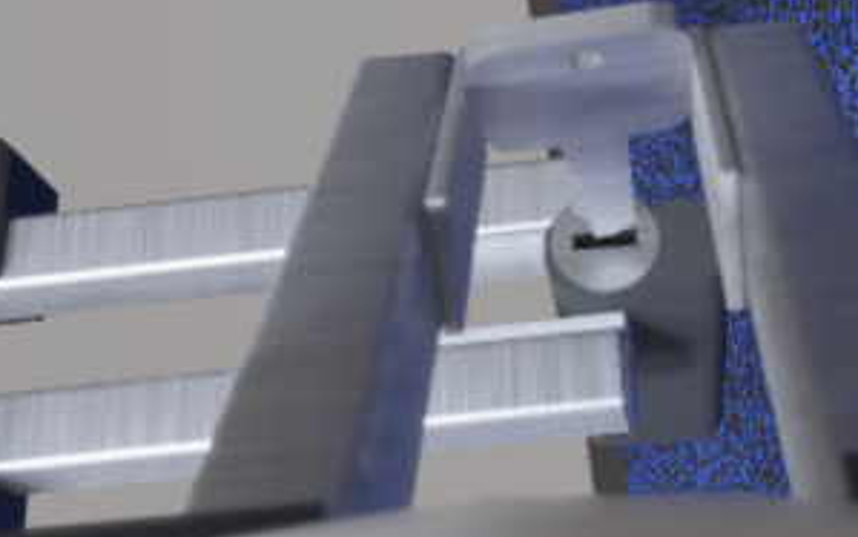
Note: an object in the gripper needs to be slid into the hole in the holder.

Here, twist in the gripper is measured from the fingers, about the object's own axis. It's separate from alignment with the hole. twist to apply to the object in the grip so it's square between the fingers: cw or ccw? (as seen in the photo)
cw

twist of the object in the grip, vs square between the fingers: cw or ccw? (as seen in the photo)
ccw

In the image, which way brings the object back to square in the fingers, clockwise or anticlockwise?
clockwise

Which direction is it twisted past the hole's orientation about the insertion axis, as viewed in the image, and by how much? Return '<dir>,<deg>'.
counterclockwise,4

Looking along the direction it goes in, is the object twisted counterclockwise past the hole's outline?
Yes.
